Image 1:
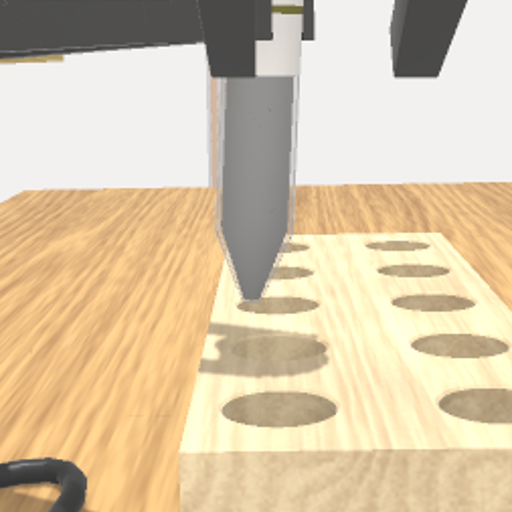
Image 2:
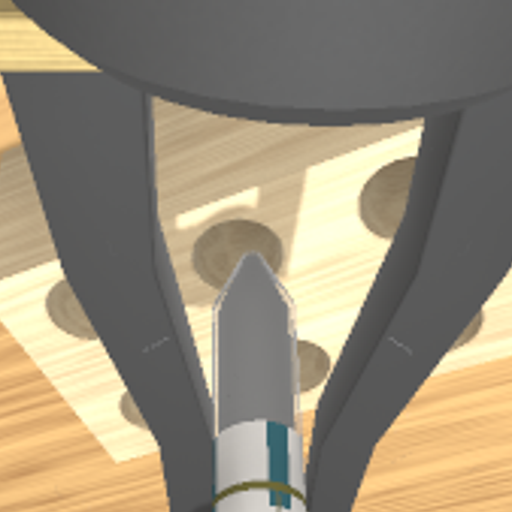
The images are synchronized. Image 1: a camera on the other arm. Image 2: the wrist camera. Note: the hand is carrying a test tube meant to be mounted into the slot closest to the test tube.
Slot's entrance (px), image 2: [237, 259]
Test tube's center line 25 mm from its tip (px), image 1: [255, 193]

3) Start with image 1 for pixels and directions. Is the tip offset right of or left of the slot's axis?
Left

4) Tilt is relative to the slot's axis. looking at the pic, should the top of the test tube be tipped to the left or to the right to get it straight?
left

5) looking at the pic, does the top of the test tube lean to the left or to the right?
right
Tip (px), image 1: [251, 301]

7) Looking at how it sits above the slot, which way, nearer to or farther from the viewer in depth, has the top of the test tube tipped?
Toward the viewer
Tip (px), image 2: [252, 258]
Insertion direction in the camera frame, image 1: [0.02, 1.00, 0.04]
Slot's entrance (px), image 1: [278, 346]
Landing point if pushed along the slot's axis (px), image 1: [252, 340]
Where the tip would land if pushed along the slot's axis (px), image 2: [250, 232]
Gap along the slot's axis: 9.1 mm
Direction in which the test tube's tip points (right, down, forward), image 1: [-0.04, 1.00, 0.08]
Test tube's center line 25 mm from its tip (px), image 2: [254, 342]

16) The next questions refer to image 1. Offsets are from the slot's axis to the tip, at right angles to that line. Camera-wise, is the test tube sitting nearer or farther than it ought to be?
farther

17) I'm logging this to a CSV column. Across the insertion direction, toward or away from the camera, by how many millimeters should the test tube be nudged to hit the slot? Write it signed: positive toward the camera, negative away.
5.6

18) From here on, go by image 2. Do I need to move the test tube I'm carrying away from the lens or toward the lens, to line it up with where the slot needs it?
I need to move it away from the lens.

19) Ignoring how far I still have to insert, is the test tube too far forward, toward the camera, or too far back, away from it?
It's too far forward.
